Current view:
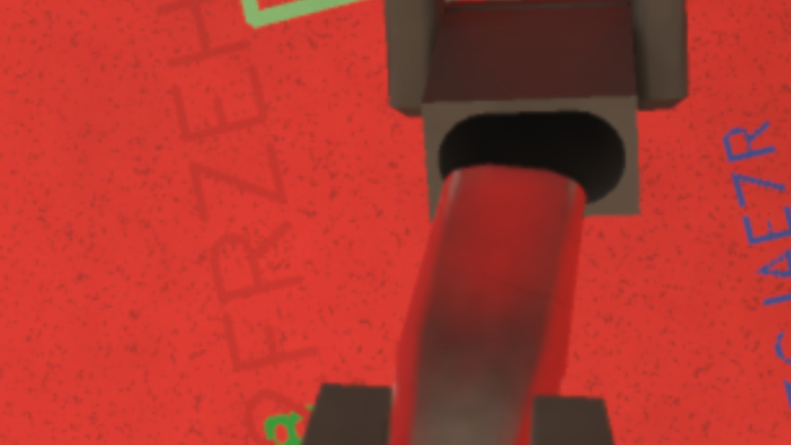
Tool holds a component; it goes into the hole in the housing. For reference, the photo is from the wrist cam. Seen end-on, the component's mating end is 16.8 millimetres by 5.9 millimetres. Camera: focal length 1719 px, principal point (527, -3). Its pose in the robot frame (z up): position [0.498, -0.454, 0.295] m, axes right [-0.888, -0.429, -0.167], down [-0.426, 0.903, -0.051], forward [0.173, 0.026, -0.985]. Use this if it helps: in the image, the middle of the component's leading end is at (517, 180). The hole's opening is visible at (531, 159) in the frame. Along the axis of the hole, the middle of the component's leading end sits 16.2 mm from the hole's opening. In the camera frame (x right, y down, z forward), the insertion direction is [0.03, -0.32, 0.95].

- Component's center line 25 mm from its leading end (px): (496, 285)
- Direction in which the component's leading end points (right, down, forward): [0.08, -0.35, 0.93]
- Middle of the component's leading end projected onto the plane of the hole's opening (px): (522, 127)
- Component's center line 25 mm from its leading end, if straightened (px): (507, 279)

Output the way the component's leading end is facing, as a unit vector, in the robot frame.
[0.24, -0.33, -0.92]

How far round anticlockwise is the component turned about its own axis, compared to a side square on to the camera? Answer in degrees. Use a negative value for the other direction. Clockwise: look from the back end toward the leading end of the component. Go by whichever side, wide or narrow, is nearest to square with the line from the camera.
7

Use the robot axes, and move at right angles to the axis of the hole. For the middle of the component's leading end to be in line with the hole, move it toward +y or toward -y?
+y

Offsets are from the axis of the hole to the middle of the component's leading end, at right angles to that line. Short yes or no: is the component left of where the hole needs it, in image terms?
Yes

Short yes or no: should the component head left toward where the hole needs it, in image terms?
No

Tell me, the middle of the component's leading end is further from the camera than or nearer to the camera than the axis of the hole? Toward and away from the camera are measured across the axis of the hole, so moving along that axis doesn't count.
Nearer

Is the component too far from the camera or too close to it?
Too close to the camera, by 4 mm.

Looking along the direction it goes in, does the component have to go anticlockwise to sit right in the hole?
Yes

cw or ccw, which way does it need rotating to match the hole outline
ccw

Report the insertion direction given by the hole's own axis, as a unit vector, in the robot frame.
[0.27, -0.28, -0.92]

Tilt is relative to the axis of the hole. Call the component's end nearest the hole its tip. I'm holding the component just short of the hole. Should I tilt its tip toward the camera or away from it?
Away from the camera.

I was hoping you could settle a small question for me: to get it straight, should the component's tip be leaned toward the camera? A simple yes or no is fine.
No
